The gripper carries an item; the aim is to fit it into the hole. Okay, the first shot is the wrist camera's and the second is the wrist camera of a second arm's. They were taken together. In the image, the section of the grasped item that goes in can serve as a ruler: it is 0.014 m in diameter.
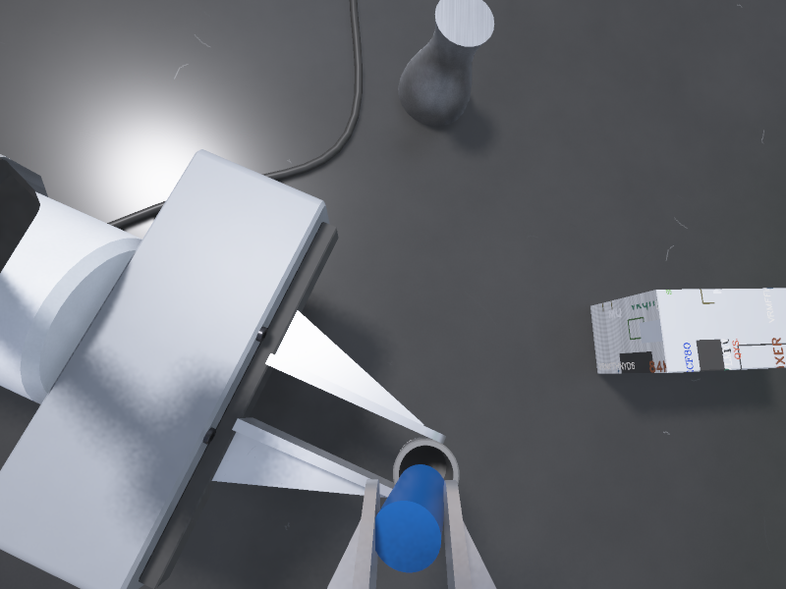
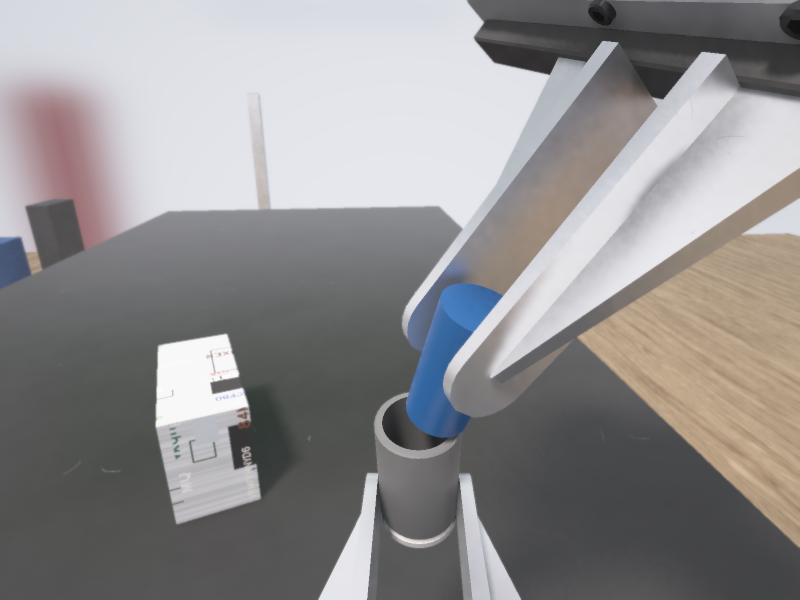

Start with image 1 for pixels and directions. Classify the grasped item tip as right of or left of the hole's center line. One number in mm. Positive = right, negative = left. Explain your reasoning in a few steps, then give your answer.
Tip at [421, 489], hole at [426, 473]
Gap along the axis ≈ 2.7 mm
Pushed straight in, it lands at [421, 488]
Its miss has a component of 4.8 px left
Scale that way ≈ 3.67 px/mm
Offset = 4.8 / 3.67 = 1.3 mm
Final answer: -1.3
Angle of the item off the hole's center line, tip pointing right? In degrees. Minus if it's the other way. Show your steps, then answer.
Tip at [421, 489]
20 mm back along its center line: [410, 521]
If it were straight, that would be at [423, 500]
The difference has a component of 13.0 px left
At about 4.45 px/mm, that's 13.0 / 4.45 = 2.9 mm
Its tail end leans asin(2.9 / 20) = 8° that way, so its tip points right
Final answer: +8
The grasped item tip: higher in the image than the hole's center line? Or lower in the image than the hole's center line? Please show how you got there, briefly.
Tip at [421, 489], hole at [426, 473]
Gap along the axis ≈ 2.7 mm
Pushed straight in, it lands at [421, 488]
Its miss has a component of 14.4 px down in the image
Scale that way ≈ 3.92 px/mm
Offset = 14.4 / 3.92 = 3.7 mm
Final answer: lower
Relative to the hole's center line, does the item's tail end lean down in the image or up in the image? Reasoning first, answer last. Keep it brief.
Tip at [421, 489]
20 mm back along its center line: [410, 521]
If it were straight, that would be at [423, 500]
The difference has a component of 22.1 px down in the image
At about 4.83 px/mm, that's 22.1 / 4.83 = 4.6 mm
Its tail end leans asin(4.6 / 20) = 13° that way, so its tip points up in the image
Final answer: down
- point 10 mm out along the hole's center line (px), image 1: [427, 477]
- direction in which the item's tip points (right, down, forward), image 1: [0.18, 0.04, 0.98]
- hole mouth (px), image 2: [417, 421]
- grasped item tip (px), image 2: [436, 410]
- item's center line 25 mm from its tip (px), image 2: [477, 318]
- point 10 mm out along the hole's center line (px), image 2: [417, 385]
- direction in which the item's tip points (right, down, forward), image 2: [-0.24, 0.78, 0.57]
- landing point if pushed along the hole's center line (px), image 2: [436, 420]
